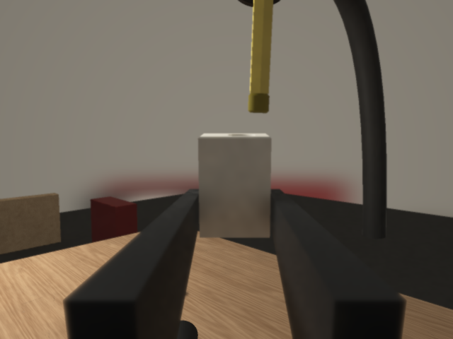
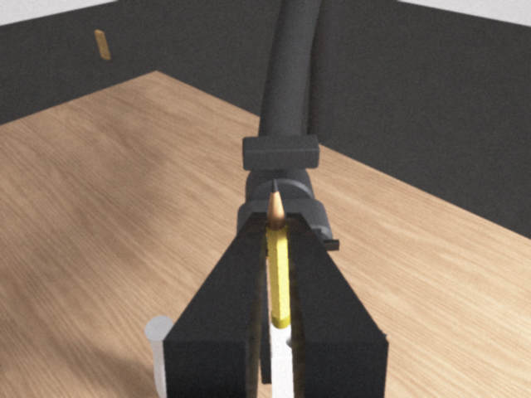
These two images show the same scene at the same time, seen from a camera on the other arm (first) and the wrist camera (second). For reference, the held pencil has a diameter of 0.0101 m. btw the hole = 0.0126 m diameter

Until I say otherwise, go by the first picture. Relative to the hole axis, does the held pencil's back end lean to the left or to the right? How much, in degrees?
2° right
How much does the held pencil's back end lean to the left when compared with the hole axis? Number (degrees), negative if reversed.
-2
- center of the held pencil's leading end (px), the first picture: [258, 112]
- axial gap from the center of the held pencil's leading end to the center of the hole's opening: 10.9 mm
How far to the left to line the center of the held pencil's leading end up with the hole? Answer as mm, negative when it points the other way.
8.1
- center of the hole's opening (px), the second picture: [295, 338]
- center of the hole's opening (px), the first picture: [241, 135]
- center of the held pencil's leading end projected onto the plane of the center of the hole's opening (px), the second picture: [280, 335]
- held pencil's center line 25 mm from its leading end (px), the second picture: [279, 291]
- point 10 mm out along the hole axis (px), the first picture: [241, 114]
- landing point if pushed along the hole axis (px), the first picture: [258, 135]
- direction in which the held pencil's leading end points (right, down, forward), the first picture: [-0.03, 0.99, 0.16]
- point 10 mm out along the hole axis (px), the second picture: [296, 327]
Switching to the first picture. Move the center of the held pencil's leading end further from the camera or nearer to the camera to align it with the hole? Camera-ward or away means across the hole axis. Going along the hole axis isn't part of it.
further
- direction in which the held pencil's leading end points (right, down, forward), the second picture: [0.04, 0.82, 0.57]
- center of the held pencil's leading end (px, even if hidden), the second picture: [280, 322]
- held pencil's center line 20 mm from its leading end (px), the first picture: [260, 70]
